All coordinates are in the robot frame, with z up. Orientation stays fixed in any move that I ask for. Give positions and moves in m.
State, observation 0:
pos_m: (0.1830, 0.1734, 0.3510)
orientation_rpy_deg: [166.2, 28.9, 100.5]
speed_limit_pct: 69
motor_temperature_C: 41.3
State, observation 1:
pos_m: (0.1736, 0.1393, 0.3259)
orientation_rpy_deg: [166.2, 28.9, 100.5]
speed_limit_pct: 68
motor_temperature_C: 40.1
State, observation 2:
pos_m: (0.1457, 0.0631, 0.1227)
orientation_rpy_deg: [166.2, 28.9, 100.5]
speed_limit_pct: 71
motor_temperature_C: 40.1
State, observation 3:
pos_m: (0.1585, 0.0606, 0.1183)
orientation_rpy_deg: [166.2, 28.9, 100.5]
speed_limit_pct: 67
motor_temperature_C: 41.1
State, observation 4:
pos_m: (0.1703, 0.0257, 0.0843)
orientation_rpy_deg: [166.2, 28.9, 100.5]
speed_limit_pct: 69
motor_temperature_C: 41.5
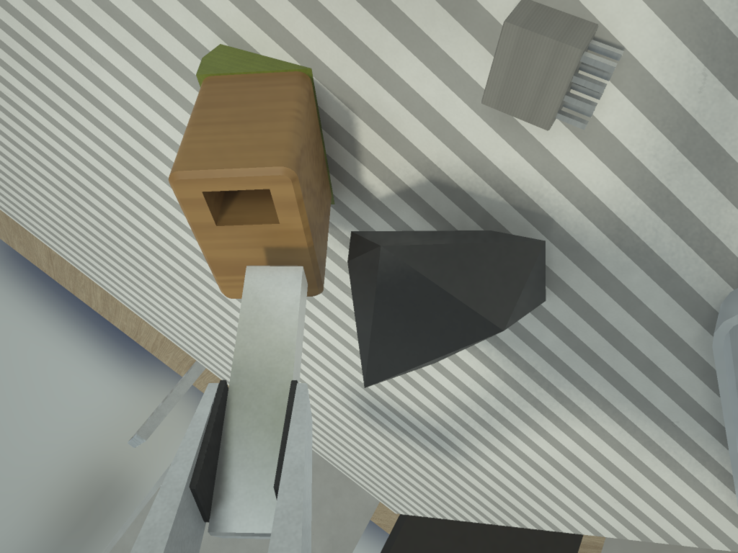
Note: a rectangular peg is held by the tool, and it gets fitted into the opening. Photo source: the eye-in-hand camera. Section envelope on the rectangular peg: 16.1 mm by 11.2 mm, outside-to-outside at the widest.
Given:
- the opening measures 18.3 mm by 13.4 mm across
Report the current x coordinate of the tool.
0.1703
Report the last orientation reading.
[166.2, 28.9, 100.5]
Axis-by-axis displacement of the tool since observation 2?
(0.0246, -0.0374, -0.0384)
